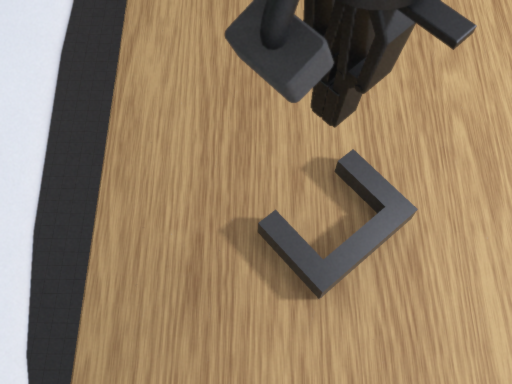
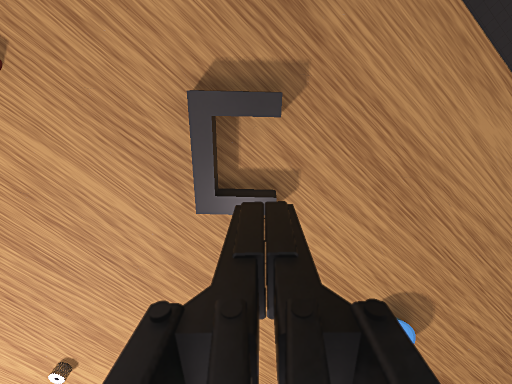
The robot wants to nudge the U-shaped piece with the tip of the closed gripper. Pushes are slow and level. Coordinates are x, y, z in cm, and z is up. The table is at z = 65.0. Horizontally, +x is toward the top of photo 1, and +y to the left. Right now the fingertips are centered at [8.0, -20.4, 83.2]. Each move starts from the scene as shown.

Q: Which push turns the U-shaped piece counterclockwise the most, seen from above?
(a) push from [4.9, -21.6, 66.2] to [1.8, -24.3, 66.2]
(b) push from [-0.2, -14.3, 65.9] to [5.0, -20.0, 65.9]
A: (a)
